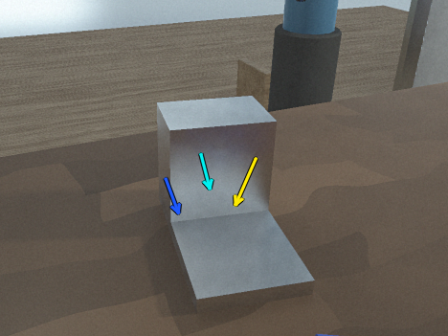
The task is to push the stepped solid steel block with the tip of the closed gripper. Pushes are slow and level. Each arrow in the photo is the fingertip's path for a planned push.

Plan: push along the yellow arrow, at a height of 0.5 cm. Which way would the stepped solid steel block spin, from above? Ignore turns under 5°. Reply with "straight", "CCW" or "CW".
CW
